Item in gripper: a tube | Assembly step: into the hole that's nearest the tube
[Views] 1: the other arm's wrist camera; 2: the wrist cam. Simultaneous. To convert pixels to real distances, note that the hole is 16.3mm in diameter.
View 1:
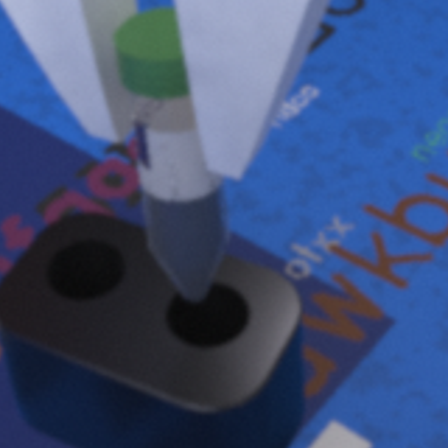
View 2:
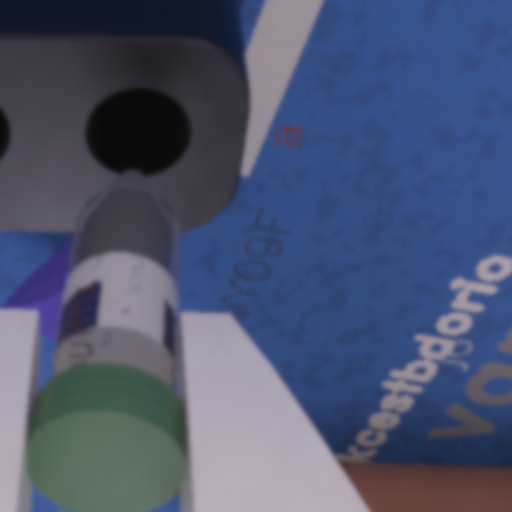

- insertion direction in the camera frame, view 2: [0.03, -0.76, 0.65]
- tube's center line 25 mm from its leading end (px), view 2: [122, 285]
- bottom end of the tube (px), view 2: [132, 180]
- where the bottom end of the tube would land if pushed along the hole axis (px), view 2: [132, 148]
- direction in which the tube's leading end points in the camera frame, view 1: [0.11, 0.86, 0.49]
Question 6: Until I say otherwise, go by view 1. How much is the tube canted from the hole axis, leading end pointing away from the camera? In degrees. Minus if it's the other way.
-6
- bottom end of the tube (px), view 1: [194, 294]
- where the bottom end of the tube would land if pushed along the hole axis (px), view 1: [198, 322]
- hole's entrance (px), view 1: [207, 314]
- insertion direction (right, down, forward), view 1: [0.11, 0.80, 0.59]
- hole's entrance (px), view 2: [138, 134]
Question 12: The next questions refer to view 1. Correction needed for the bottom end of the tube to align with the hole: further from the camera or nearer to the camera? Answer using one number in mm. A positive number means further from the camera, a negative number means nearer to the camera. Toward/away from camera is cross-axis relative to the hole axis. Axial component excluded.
+1.8
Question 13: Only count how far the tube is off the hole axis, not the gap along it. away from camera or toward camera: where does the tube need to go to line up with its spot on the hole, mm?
away from camera, 1.8 mm
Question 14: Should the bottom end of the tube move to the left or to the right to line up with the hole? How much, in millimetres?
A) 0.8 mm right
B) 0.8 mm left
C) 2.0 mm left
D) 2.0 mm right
D
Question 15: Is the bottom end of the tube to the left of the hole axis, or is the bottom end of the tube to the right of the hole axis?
left
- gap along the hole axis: 7.9 mm
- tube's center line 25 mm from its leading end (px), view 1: [183, 186]
